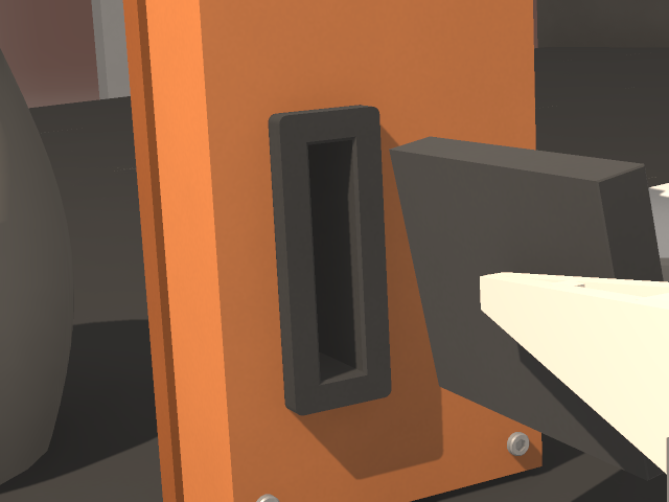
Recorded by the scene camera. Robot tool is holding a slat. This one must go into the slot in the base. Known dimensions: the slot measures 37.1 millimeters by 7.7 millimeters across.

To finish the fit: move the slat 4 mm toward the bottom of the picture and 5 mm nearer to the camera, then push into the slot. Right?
No. Swing the slat's back end 3 degrees further from the camera, pivoting on its leading end. Twist it 10 degrees clockwise, as seen from its back end. Then make that move, and push it straight in.
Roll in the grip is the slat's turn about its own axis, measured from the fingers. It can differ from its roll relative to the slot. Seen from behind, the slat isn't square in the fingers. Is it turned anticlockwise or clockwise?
anticlockwise
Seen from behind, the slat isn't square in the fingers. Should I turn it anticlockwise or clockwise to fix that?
clockwise
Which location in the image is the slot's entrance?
[337, 262]
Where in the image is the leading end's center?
[433, 263]
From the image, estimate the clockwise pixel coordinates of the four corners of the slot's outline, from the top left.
[309, 145], [353, 140], [364, 372], [322, 381]
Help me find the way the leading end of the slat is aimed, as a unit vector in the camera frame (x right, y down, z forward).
[-0.44, -0.14, 0.89]
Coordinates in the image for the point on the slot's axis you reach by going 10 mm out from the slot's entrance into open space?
[370, 272]
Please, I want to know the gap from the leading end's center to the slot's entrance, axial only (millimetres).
18
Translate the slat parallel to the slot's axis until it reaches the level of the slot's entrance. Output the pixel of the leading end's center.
[369, 244]
